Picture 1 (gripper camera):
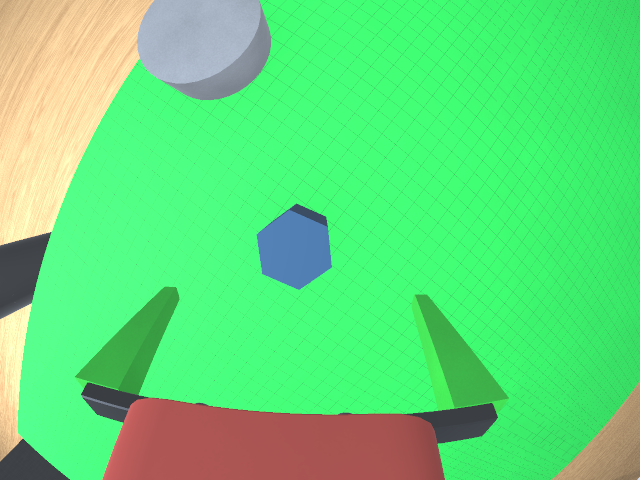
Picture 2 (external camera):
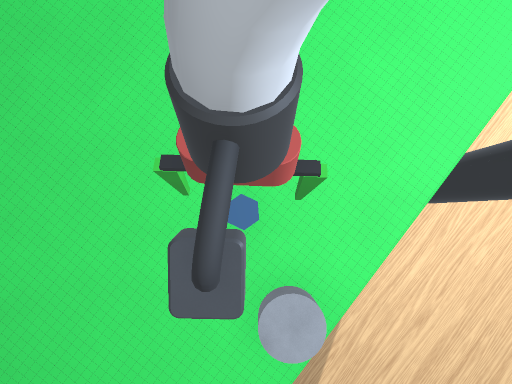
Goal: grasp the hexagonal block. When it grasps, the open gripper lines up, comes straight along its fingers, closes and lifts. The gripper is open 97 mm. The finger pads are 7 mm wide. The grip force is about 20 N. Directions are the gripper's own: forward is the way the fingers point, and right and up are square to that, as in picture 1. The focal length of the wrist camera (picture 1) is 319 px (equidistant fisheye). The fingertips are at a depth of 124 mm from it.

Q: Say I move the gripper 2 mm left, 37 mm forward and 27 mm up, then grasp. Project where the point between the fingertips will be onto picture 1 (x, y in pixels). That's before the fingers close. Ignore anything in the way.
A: (294, 197)

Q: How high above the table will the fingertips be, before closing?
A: 29 mm

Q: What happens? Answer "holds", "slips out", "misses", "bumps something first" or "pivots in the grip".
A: slips out

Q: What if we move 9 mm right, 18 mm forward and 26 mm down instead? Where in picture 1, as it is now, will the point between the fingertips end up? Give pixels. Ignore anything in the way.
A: (315, 315)
